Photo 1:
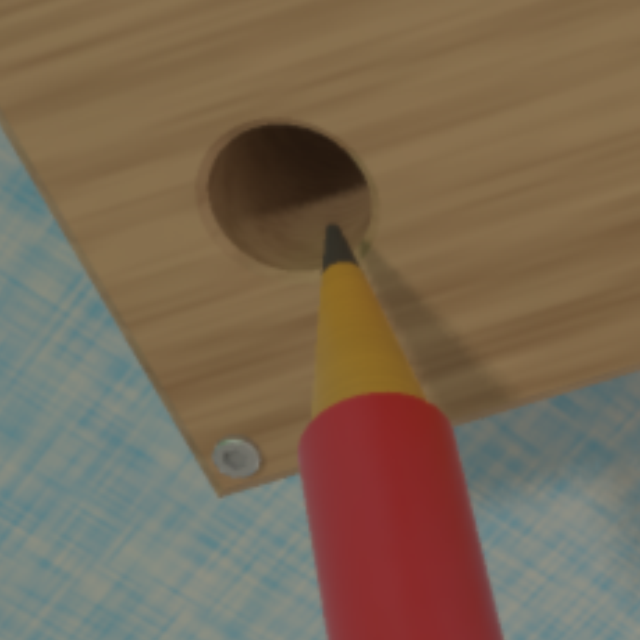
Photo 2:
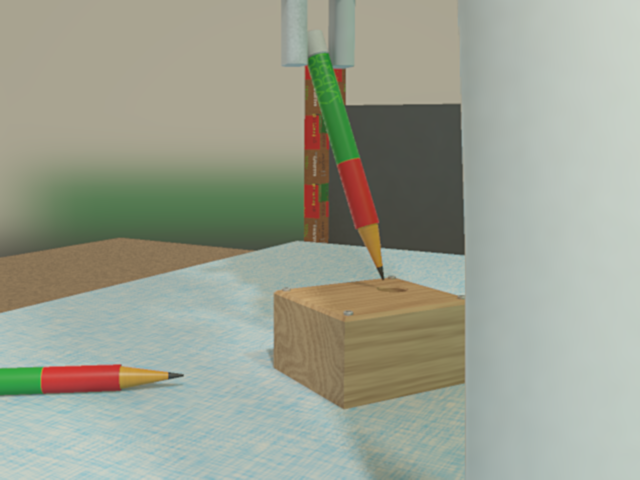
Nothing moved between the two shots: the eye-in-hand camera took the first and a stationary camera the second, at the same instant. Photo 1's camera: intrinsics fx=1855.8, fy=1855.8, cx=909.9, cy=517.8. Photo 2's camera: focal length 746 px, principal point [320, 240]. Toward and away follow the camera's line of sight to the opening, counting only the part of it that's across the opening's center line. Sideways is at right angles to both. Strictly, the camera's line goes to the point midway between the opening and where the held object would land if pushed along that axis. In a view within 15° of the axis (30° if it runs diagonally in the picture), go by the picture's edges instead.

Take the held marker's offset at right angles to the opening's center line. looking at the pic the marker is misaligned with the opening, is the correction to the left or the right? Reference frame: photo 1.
to the left

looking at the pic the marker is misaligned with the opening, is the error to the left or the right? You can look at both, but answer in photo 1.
to the right

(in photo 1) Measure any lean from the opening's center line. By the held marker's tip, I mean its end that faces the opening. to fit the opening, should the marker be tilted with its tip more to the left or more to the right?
right

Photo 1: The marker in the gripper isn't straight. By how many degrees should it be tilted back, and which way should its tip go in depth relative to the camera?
8°, tip away from the camera

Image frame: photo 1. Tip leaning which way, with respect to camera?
Toward the camera.

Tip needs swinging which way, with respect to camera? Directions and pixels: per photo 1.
Away from the camera.
